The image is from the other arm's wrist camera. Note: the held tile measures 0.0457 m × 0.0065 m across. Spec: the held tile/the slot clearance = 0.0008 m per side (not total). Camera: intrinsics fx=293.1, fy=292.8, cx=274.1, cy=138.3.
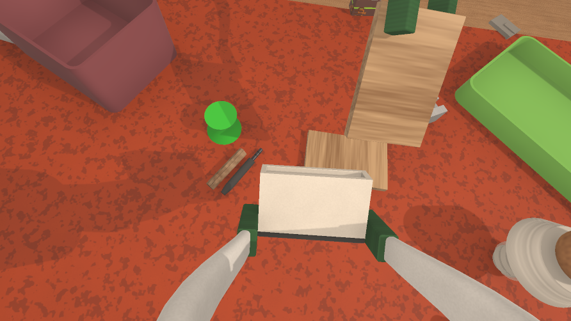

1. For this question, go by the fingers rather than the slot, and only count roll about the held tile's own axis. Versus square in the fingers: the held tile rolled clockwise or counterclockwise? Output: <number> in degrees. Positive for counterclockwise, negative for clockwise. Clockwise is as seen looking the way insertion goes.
-30
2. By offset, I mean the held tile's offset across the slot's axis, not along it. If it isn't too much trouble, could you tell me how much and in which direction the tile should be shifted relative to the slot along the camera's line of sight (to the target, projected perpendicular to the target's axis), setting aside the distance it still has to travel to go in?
46.3 mm toward the camera
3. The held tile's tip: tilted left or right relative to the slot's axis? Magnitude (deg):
8° left
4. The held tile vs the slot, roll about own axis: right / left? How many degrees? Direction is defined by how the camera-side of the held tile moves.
7° right
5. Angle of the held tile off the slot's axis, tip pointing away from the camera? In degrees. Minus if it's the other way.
+5
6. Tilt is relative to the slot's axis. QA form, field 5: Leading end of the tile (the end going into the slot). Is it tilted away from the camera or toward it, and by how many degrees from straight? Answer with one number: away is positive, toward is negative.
5°
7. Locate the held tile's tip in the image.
[381, 141]
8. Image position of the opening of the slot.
[314, 171]
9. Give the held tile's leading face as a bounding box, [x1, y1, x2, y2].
[343, 134, 419, 147]
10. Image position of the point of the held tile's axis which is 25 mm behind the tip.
[393, 100]
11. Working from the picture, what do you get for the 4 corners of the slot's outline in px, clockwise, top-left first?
[267, 166], [361, 171], [365, 177], [266, 171]
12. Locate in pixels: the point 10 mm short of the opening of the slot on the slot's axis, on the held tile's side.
[316, 151]
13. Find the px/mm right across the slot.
2.1
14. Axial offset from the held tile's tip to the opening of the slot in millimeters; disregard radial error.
9.2 mm
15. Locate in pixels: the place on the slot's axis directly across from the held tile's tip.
[316, 153]
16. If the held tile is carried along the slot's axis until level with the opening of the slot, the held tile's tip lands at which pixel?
[379, 155]
